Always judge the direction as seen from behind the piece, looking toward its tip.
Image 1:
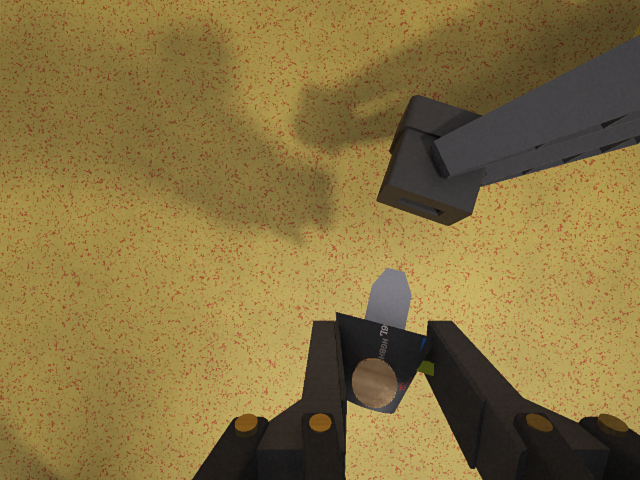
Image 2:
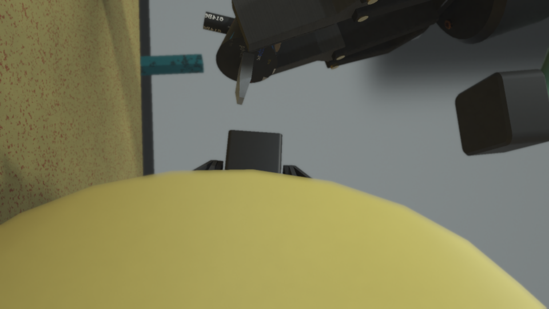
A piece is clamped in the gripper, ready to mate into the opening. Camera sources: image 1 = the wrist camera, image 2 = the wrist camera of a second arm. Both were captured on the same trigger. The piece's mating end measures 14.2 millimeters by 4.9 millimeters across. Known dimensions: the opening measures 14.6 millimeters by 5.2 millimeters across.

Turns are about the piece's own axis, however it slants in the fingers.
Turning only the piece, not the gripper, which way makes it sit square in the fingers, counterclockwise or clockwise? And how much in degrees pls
clockwise, 8°
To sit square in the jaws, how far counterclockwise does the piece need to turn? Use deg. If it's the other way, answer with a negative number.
-8
